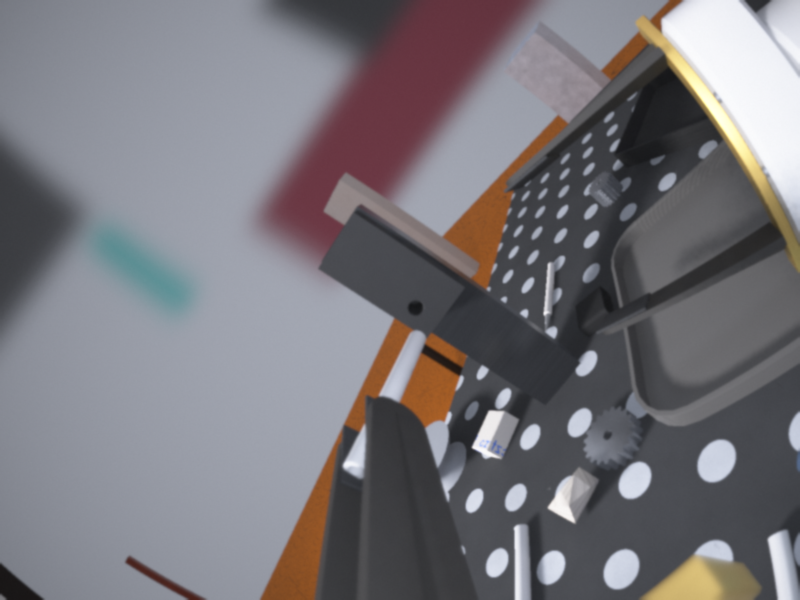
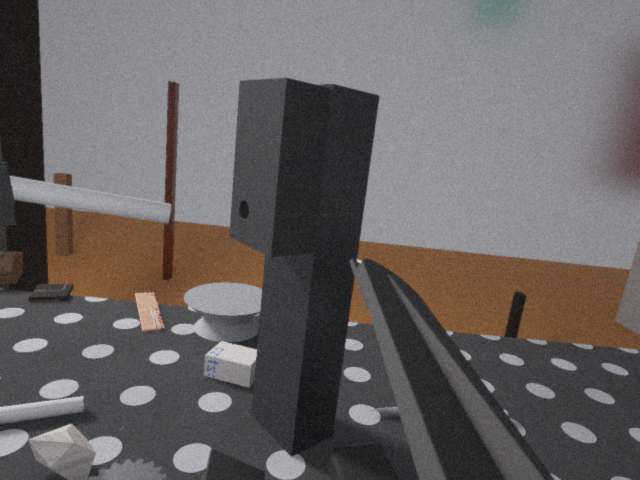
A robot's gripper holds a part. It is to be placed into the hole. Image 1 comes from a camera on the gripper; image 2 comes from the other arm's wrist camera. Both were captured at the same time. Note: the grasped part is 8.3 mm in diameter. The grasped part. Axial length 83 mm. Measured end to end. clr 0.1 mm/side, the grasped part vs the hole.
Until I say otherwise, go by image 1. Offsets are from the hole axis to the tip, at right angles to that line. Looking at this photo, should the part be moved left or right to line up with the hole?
It should be moved right.

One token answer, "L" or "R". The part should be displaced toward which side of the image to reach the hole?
R

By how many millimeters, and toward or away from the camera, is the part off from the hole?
4.6 mm away from the camera.

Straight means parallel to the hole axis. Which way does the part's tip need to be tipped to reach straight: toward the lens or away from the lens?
Away from the lens, by 8°.

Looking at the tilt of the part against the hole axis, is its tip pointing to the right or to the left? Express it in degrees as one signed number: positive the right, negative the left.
+18

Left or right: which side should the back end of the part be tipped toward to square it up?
Right
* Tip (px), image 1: (417, 338)
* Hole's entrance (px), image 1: (416, 308)
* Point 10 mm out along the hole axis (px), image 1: (417, 313)
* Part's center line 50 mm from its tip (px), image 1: (386, 406)
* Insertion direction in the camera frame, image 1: [-0.01, -0.28, 0.96]
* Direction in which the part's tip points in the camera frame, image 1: [0.27, -0.44, 0.86]
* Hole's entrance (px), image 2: (243, 210)
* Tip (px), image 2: (169, 213)
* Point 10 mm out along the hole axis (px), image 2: (223, 210)
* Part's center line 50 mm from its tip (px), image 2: (26, 190)
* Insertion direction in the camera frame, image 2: [0.75, -0.06, 0.66]
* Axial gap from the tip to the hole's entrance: 32.6 mm
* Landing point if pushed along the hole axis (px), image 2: (238, 212)
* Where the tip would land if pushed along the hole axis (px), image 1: (414, 316)
